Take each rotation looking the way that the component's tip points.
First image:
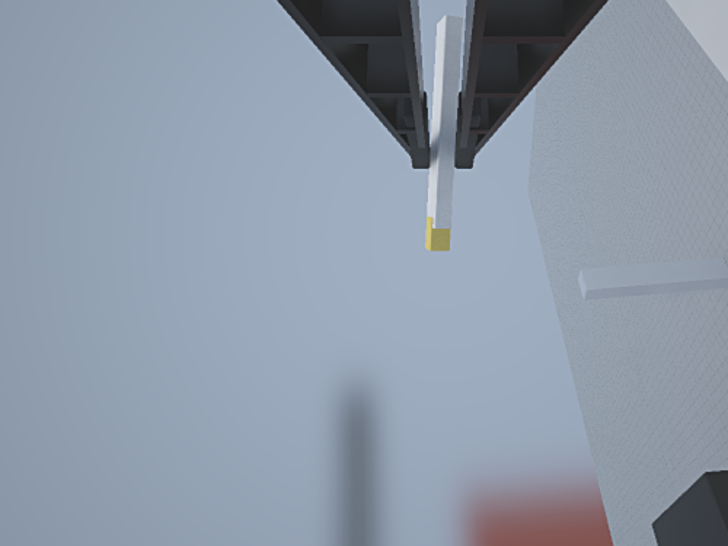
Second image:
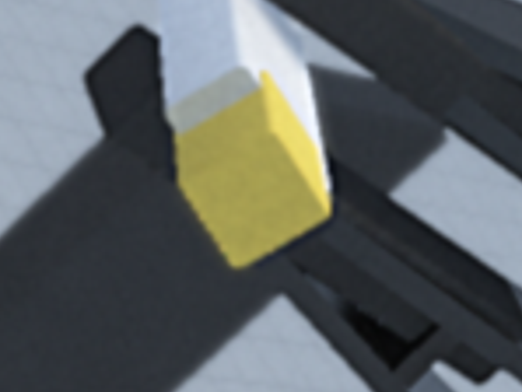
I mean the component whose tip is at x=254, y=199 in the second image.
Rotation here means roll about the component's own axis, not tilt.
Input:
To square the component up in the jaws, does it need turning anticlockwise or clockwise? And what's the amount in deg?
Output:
16° clockwise
